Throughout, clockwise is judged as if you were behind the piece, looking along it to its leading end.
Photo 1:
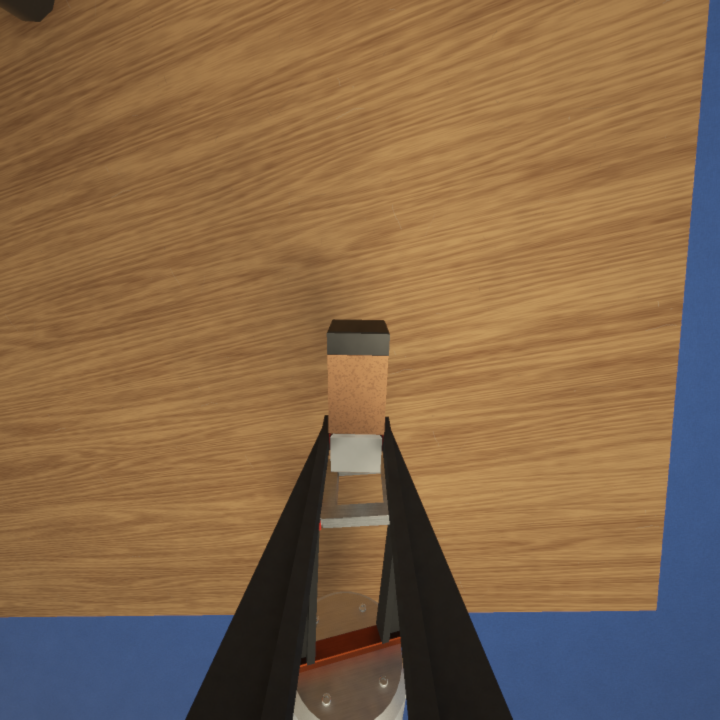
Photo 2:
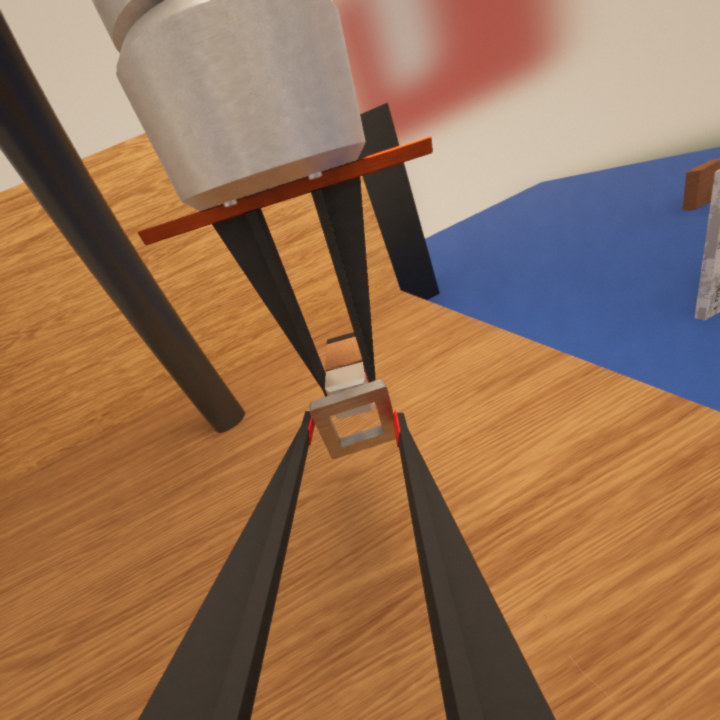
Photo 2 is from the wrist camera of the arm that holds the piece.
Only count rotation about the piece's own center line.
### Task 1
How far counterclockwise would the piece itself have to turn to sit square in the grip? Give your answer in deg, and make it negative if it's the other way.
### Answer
-15
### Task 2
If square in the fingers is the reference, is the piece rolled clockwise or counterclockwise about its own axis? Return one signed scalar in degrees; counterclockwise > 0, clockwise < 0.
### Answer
15
